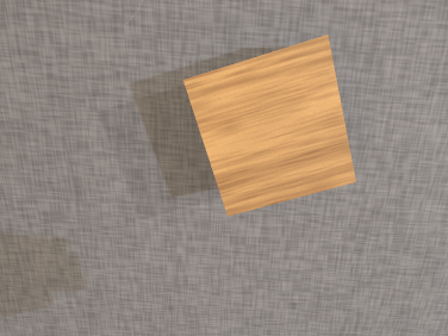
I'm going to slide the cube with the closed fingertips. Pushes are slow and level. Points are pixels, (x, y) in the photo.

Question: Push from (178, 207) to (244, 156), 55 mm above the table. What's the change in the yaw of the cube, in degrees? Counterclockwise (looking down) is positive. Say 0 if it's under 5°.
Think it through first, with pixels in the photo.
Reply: In the photo, it goes mostly right.
The center of mass is at (272, 125). Projected to the push's height, it's at (273, 131).
The push's line passes through the center of mass.
Pushing right, through the center of mass, slides it with almost no turn.
Answer: 0
